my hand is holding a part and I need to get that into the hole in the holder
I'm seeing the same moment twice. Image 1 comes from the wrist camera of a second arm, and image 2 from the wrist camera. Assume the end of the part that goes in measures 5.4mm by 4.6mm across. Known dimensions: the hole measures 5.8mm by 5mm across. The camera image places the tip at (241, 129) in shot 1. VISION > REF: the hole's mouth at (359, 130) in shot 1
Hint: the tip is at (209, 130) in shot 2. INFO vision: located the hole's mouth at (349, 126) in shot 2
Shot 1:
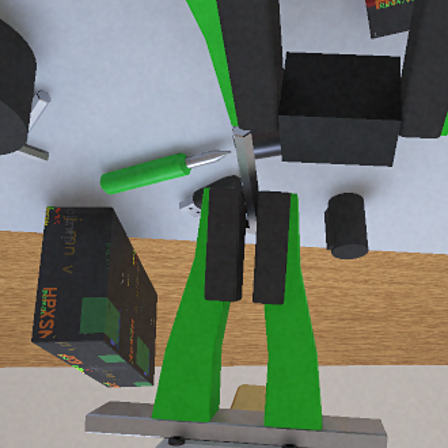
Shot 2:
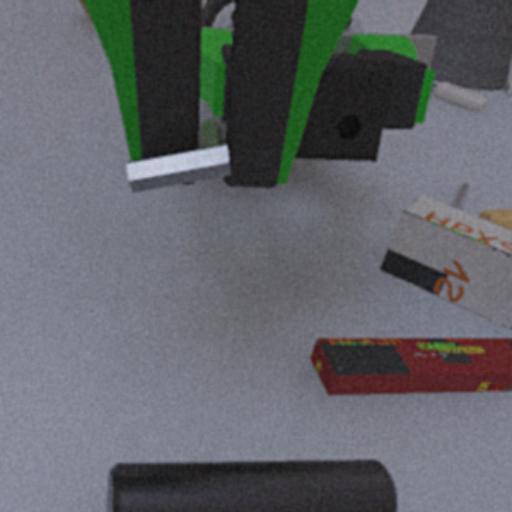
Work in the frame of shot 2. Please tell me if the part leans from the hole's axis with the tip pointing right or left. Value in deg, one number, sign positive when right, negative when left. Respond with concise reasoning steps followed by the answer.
Tip at (209, 130)
30 mm back along its center line: (211, 152)
If it were straight, that would be at (210, 162)
The difference has a component of 0.6 px right
At about 5.52 px/mm, that's 0.6 / 5.52 = 0.1 mm
Its back end leans asin(0.1 / 30) = 0° that way
Answer: 0
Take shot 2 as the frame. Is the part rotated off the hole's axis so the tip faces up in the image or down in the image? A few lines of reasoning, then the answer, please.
Tip at (209, 130)
30 mm back along its center line: (211, 152)
If it were straight, that would be at (210, 162)
The difference has a component of 9.9 px up in the image
At about 5.8 px/mm, that's 9.9 / 5.8 = 1.7 mm
Its back end leans asin(1.7 / 30) = 3° that way, so its tip points down in the image
Answer: down
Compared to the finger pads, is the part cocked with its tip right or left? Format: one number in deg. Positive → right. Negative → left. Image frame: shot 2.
-1
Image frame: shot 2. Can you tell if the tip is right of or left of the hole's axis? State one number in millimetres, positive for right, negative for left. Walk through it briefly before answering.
Tip at (209, 130), hole at (349, 126)
Gap along the axis ≈ 2.8 mm
Pushed straight in, it lands at (209, 128)
Its miss has a component of 139.0 px left
Scale that way ≈ 4.47 px/mm
Offset = 139.0 / 4.47 = 31.1 mm
Answer: -31.1
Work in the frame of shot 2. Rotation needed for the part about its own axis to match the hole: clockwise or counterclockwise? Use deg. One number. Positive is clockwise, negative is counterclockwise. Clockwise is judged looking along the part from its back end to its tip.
12
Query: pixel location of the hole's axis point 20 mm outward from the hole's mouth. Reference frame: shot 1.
(354, 182)
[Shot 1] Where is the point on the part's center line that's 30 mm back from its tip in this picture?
(253, 206)
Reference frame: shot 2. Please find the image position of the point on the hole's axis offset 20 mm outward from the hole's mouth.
(368, 145)
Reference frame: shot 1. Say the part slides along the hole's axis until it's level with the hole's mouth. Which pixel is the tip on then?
(240, 121)
